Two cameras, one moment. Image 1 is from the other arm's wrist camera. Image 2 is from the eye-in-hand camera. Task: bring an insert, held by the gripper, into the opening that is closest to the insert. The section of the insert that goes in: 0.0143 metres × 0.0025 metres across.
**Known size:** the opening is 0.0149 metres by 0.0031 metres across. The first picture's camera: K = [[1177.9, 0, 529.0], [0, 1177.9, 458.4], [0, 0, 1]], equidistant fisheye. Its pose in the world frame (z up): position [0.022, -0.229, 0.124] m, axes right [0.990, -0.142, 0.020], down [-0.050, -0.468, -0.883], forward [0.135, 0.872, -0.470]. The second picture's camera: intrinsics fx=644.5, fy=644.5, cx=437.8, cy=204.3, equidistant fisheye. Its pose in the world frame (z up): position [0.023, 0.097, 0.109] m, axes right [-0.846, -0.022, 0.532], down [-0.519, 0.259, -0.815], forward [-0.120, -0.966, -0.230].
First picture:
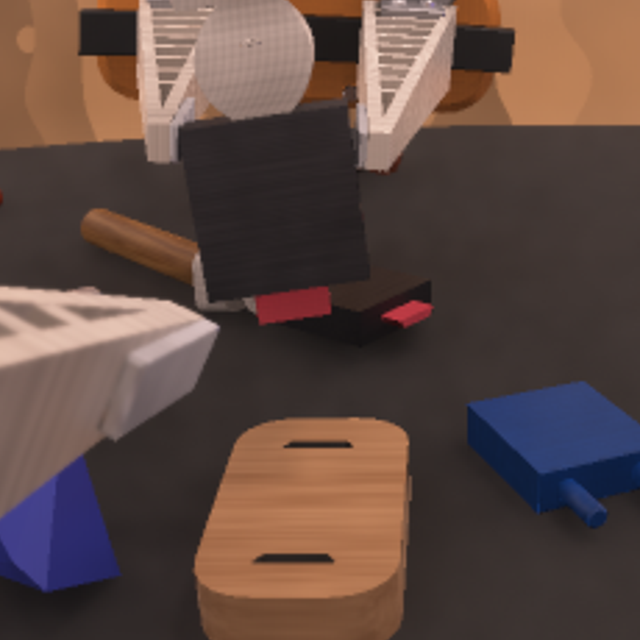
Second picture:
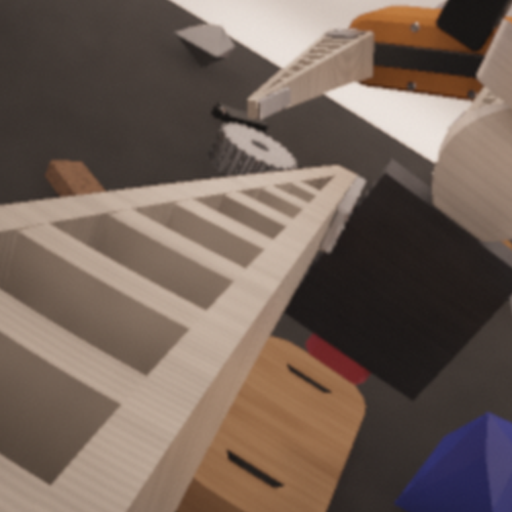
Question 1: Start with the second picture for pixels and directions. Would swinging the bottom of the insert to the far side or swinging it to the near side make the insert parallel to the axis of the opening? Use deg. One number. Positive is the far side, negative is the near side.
-1
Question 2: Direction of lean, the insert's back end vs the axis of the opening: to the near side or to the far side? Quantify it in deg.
near side, 1°
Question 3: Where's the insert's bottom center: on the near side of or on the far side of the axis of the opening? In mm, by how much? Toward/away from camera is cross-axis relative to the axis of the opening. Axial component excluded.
far side, 5.3 mm
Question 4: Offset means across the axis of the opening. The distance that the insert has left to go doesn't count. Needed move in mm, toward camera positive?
5.3 mm
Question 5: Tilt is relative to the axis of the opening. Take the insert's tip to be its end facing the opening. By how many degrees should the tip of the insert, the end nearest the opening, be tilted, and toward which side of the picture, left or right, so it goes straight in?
6° to the right
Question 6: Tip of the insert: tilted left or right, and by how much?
Left by 6°
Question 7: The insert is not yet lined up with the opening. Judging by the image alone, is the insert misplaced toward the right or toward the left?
Toward the right
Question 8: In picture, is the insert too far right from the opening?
Yes
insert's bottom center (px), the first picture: (295, 317)
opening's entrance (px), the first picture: (318, 444)
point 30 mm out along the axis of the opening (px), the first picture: (310, 309)
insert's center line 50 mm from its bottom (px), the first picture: (256, 61)
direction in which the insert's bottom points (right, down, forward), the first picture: [0.09, 0.89, 0.45]
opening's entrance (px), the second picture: (253, 470)
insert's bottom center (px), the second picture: (332, 367)
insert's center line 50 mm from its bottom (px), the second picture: (493, 175)
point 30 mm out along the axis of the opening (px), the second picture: (315, 374)
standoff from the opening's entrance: 30.4 mm
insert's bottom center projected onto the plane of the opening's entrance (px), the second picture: (269, 462)
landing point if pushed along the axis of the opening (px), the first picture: (305, 456)
